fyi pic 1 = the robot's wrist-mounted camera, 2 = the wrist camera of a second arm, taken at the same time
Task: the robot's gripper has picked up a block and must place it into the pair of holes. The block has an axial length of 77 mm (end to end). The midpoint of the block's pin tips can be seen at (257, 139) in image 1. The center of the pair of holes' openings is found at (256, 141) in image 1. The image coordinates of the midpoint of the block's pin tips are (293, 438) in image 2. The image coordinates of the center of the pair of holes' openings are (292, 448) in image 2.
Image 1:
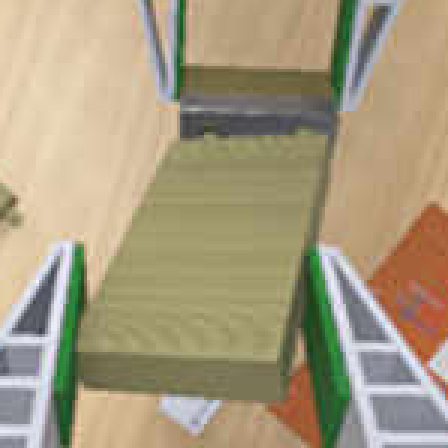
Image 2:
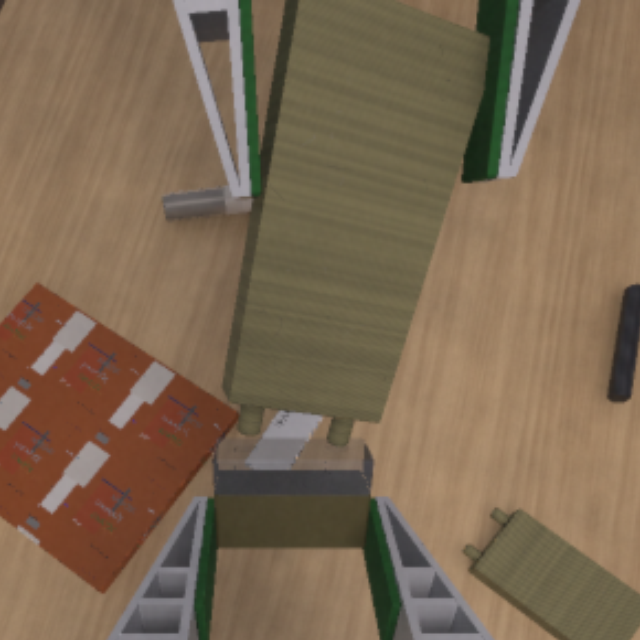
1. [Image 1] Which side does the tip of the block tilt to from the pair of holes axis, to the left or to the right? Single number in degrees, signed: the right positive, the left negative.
11
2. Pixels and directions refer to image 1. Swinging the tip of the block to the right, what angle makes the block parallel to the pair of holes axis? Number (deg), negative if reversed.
-11
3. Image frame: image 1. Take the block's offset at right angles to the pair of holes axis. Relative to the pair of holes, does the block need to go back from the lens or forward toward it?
Back from the lens, 2.6 mm.
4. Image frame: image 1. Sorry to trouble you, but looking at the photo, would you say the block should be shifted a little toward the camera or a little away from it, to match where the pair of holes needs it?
away
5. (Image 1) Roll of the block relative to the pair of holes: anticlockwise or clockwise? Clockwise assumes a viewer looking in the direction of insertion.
Anticlockwise
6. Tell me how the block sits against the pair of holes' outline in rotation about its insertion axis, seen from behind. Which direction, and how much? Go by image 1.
Counterclockwise, 13 degrees
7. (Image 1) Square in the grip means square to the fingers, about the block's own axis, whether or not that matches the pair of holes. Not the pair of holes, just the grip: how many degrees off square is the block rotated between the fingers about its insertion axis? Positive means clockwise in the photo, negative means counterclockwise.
-13°
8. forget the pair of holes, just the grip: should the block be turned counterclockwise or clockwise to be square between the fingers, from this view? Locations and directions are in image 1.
clockwise
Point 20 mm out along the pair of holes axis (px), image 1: (257, 188)
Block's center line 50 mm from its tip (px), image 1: (209, 272)
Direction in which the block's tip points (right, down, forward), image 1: [0.27, -0.66, 0.70]
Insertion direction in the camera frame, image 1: [0.08, -0.68, 0.73]
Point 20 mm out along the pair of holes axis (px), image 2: (294, 365)
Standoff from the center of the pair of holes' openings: 3.5 mm
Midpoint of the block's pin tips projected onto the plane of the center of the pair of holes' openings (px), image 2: (292, 452)
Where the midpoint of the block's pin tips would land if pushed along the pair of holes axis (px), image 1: (256, 132)
